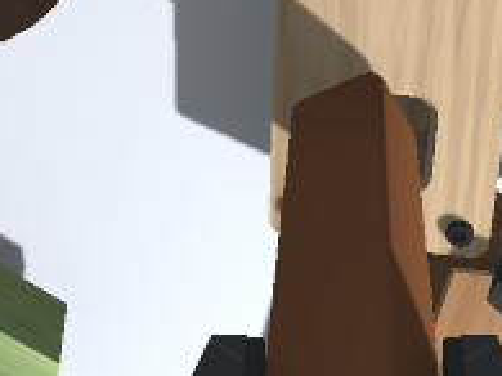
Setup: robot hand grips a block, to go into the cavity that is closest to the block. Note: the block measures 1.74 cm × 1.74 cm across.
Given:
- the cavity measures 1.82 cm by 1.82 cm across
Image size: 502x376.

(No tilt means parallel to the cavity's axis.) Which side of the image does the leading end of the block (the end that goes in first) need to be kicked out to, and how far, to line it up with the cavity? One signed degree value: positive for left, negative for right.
-6.4°
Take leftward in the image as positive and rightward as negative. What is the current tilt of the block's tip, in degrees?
6.4°
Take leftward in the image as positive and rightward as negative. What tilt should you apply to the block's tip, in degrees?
-6.4°
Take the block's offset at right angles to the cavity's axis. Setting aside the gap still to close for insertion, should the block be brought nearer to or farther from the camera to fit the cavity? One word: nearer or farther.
farther
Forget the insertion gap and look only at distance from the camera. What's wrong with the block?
Too close to the camera.
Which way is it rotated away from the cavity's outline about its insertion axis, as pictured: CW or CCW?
CCW
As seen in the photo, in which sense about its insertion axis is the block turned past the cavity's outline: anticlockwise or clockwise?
anticlockwise
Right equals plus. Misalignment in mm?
-4.2 mm
